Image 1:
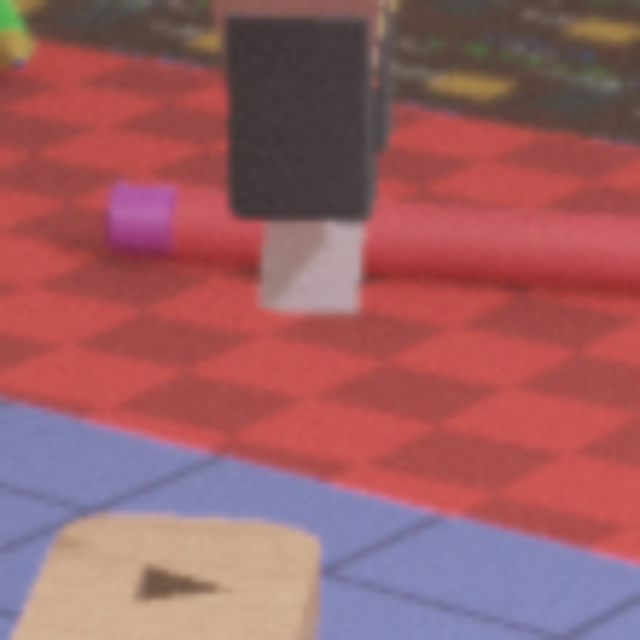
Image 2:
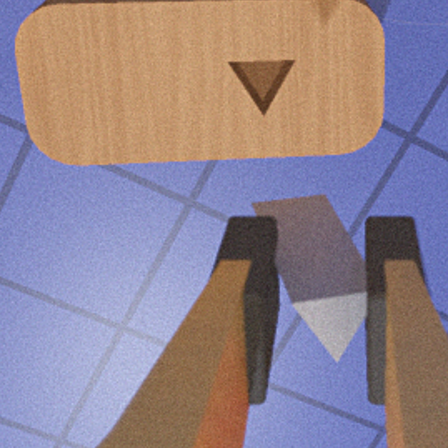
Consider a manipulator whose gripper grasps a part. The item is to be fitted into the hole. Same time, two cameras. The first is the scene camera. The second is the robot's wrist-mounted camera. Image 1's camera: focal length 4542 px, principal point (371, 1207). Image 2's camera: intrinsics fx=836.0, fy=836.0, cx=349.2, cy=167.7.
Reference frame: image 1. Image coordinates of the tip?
(294, 305)
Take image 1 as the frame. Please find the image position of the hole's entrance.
(169, 585)
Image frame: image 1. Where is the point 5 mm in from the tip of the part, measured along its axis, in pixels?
(297, 264)
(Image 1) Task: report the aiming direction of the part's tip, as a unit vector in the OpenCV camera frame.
[-0.08, 0.94, 0.32]
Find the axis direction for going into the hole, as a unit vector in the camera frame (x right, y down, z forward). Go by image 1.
[-0.03, 0.88, 0.47]
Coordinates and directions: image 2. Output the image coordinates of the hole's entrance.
(262, 79)
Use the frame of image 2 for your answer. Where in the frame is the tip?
(288, 217)
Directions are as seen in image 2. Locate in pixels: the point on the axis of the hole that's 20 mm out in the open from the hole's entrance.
(264, 109)
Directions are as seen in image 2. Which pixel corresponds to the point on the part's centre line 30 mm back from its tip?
(332, 309)
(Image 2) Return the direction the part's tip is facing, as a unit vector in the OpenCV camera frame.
[-0.28, -0.40, 0.87]
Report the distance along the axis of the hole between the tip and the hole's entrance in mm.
36.6 mm
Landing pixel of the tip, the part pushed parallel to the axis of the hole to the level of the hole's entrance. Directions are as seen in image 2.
(280, 144)
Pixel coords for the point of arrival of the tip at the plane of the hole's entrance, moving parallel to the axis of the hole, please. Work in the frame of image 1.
(288, 583)
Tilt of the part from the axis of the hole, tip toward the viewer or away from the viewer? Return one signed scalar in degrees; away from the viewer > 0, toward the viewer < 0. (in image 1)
-9.2
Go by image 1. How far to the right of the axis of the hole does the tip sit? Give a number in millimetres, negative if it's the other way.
15.2
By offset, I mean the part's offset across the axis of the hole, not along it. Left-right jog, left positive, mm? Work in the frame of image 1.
15.2 mm
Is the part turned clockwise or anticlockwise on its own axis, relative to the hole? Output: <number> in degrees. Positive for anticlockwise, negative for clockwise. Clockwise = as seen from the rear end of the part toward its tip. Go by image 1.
0.0
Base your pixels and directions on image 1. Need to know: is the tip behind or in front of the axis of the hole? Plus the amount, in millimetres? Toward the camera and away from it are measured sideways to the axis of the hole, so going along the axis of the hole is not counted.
Behind, 1.7 mm
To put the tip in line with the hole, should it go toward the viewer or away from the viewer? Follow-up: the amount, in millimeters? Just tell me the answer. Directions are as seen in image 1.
Toward, 1.7 mm
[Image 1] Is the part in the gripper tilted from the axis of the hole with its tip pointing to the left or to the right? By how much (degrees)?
Left, 3.1 degrees
